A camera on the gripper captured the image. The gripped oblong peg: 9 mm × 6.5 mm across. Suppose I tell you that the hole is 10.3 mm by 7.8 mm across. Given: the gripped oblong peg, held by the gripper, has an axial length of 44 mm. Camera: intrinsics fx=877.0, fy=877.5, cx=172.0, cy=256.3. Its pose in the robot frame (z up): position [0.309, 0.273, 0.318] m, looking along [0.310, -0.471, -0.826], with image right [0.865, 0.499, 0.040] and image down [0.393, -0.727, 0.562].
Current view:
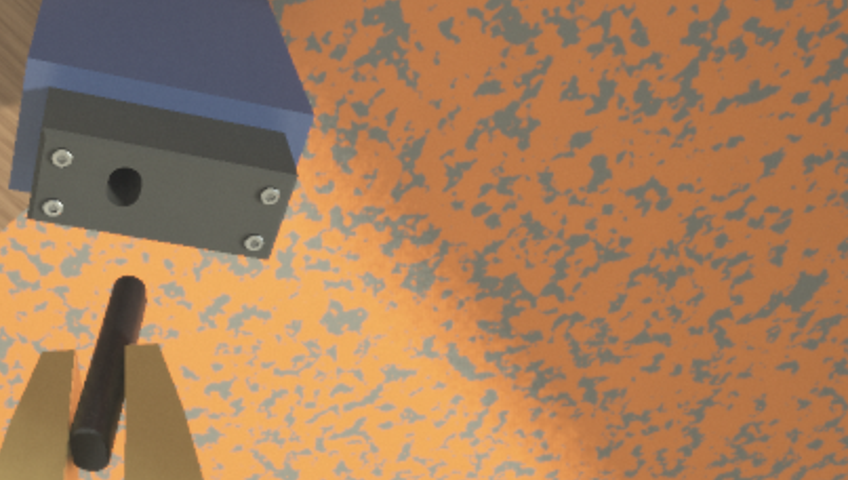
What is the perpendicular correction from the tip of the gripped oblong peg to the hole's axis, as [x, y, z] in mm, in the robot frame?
[-3.5, 3.4, 0.0]

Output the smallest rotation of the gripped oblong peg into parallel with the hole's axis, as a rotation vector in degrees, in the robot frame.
[-2, 9, 0]

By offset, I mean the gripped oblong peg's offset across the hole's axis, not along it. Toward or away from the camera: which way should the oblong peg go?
Toward the camera

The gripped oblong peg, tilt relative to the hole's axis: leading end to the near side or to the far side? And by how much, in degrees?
3 deg to the far side

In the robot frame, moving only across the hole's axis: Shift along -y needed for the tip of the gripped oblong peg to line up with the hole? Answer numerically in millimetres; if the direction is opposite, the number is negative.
-3.4

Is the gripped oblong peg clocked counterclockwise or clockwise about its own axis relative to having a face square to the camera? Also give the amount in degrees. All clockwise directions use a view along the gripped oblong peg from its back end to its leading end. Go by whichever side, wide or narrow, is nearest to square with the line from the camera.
17 deg counterclockwise

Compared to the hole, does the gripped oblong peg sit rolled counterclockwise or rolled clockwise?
Counterclockwise

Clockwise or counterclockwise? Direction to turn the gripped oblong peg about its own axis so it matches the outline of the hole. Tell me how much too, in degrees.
17 deg clockwise

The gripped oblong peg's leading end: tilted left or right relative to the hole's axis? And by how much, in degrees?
8 deg right

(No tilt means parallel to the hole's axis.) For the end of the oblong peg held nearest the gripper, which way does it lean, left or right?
left
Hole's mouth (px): x=124, y=187
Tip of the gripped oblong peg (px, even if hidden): x=130, y=293
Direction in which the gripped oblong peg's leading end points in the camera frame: [0.11, -0.52, 0.85]
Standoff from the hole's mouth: 33.9 mm
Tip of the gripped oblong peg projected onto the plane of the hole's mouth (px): x=130, y=205
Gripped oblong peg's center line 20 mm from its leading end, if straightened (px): x=130, y=360
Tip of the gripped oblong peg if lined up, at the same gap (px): x=123, y=274
